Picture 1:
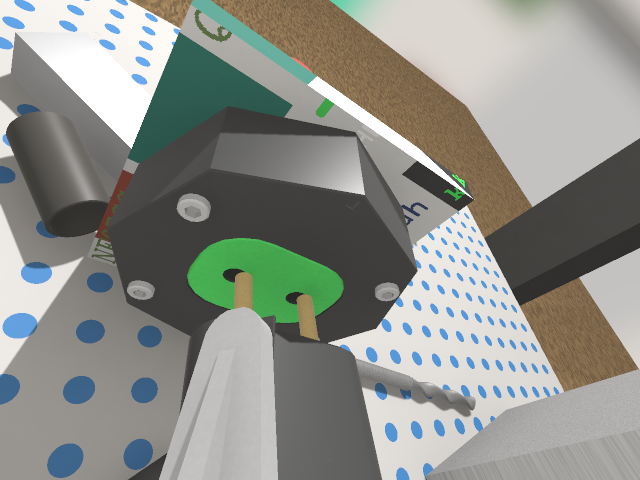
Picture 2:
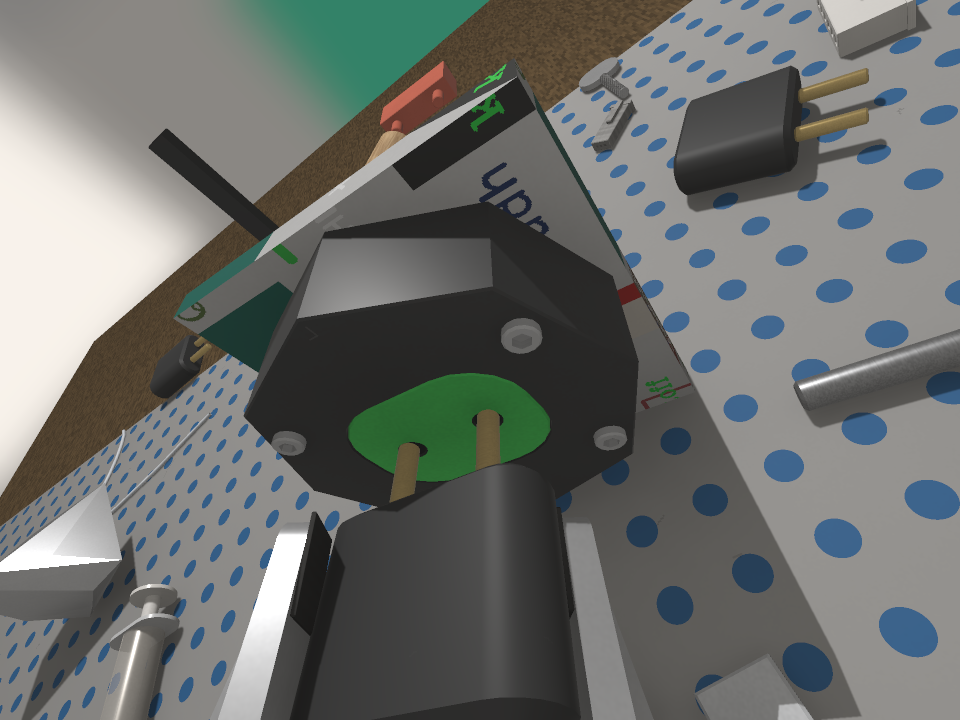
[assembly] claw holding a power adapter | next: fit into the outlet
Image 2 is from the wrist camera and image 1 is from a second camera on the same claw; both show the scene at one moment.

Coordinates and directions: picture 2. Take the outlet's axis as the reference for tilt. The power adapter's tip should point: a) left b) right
a

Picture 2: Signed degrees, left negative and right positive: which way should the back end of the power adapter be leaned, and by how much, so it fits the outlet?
+2°

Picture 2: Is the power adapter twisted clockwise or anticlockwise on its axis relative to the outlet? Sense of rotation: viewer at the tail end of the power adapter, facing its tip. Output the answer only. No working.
clockwise

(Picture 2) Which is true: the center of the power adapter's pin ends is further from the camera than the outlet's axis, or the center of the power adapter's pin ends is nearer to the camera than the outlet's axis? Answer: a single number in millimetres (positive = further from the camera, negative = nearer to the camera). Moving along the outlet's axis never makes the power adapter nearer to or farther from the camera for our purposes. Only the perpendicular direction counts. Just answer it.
-2.5

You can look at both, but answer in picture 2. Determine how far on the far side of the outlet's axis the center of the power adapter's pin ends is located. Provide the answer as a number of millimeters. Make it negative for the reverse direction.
-2.5

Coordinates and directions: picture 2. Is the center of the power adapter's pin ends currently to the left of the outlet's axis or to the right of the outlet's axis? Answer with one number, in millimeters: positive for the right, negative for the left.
-0.3

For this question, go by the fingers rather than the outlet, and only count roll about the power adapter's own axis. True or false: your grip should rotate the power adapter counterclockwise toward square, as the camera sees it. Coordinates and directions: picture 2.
False

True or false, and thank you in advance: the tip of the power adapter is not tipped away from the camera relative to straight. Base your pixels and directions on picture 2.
False

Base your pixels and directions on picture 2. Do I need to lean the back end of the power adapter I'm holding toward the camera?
No.
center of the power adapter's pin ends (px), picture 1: (275, 287)
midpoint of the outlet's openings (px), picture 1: (267, 287)
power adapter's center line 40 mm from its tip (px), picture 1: (285, 452)
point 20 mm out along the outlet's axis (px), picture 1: (260, 358)
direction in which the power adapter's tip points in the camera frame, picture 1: [-0.13, -0.69, 0.71]
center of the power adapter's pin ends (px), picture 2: (447, 432)
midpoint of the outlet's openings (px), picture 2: (448, 435)
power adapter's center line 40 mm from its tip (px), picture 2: (429, 648)
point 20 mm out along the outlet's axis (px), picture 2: (446, 530)
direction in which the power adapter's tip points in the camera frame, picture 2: [0.01, -0.65, 0.76]
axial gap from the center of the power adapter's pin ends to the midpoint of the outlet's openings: 0.8 mm
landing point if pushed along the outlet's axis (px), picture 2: (447, 428)
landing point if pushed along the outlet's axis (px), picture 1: (275, 285)
